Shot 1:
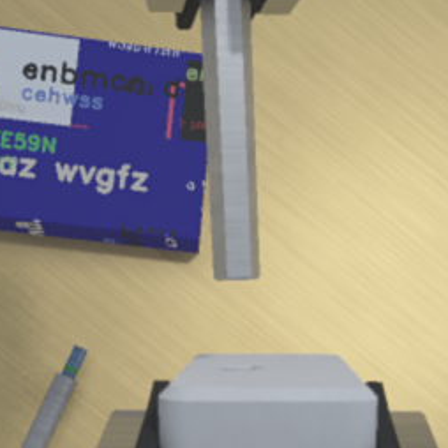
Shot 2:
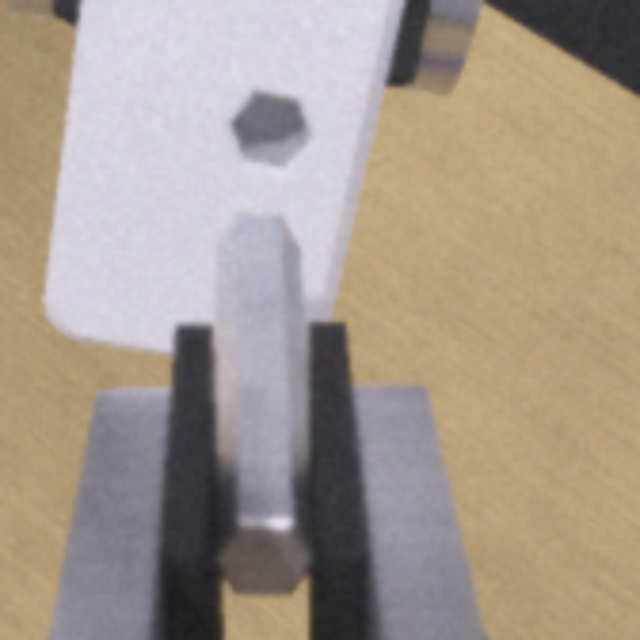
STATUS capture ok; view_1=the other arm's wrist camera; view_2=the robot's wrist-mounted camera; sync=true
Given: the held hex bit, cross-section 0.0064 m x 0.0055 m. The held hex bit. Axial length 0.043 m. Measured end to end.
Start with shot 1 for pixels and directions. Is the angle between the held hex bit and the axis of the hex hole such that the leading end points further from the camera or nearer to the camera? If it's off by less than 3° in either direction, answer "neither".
neither
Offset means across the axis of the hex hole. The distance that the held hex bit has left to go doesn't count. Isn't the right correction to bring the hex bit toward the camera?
Yes
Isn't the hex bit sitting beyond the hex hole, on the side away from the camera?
Yes
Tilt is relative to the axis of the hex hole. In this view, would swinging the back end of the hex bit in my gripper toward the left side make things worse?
Yes
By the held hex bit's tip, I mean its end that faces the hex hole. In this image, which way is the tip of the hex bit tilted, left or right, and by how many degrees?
Right, 2 degrees
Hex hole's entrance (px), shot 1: (237, 367)
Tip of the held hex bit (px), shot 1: (237, 280)
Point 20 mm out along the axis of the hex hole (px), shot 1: (236, 210)
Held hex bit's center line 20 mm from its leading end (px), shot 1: (230, 121)
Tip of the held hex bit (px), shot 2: (258, 244)
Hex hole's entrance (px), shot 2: (270, 133)
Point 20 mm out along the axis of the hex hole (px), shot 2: (263, 236)
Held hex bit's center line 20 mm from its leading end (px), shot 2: (260, 369)
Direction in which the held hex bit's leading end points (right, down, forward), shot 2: [-0.02, -0.60, 0.80]
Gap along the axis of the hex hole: 11.3 mm
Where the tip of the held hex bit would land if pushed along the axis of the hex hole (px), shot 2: (262, 187)
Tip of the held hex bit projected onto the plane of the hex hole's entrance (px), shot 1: (237, 364)
